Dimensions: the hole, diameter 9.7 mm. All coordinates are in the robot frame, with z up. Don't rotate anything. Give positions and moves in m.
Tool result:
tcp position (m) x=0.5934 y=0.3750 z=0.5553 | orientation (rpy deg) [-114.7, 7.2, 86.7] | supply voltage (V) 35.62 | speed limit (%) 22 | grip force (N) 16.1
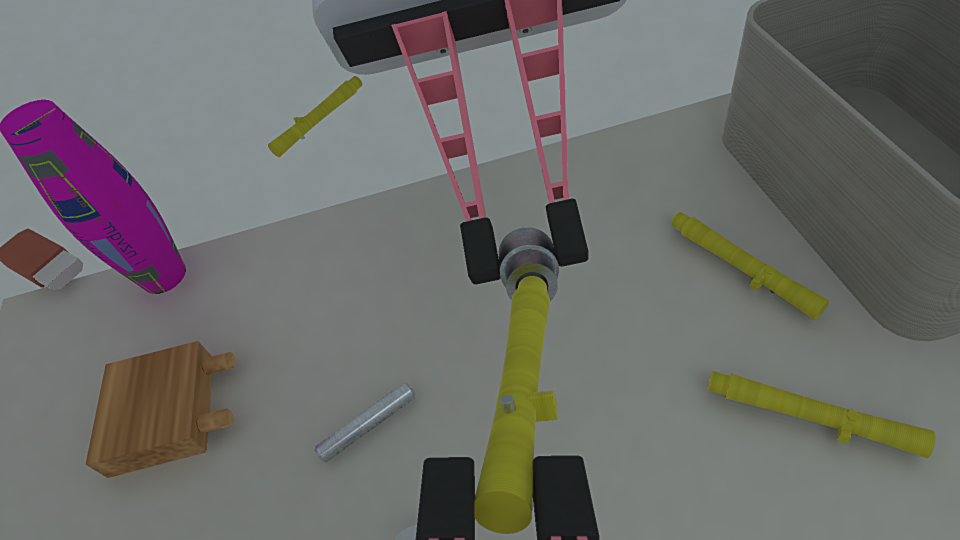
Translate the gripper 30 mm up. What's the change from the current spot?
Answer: x=0.0000 y=0.0000 z=0.0300

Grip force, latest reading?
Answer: 16.1 N
